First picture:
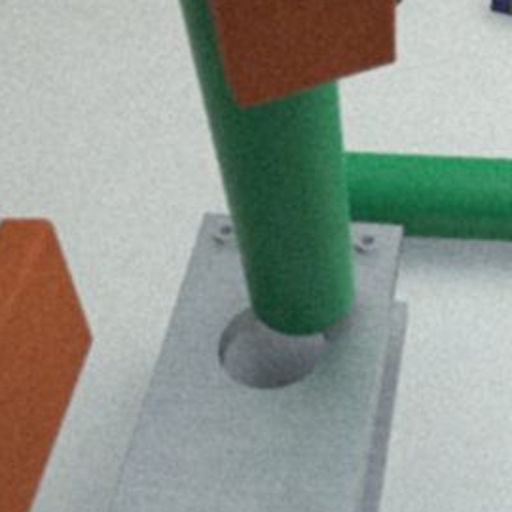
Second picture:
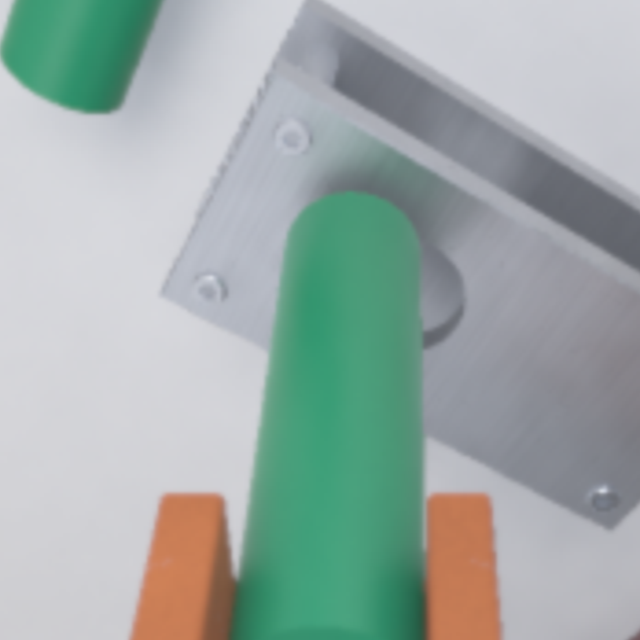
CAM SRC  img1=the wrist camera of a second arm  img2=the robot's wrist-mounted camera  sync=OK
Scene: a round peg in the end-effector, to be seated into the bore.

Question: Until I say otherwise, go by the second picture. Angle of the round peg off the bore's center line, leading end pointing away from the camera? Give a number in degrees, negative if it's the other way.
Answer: 1
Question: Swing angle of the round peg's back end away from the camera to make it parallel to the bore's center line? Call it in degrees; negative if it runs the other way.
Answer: 1
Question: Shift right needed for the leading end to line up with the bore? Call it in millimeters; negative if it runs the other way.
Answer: 7
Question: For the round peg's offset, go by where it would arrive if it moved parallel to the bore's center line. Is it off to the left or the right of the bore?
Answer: left
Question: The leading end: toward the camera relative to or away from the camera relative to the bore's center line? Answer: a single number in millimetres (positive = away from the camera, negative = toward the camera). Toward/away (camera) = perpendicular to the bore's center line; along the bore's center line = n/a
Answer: -6
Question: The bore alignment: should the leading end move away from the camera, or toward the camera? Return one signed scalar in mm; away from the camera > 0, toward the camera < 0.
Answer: 6
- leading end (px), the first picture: (302, 291)
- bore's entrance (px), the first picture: (272, 343)
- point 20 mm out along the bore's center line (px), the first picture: (254, 268)
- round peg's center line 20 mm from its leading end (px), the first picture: (291, 221)
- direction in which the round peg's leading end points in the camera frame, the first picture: [-0.06, 0.56, 0.83]
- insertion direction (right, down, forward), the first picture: [-0.02, 0.62, 0.78]
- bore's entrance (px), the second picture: (399, 296)
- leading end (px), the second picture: (352, 255)
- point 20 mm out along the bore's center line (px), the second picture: (383, 381)
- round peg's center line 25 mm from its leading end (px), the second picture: (345, 364)
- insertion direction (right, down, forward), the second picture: [0.09, -0.67, 0.74]
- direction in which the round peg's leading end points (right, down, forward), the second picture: [0.00, -0.67, 0.74]
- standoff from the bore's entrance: 3 mm
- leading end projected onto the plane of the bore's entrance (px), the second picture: (355, 243)
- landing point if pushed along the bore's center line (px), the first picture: (304, 302)
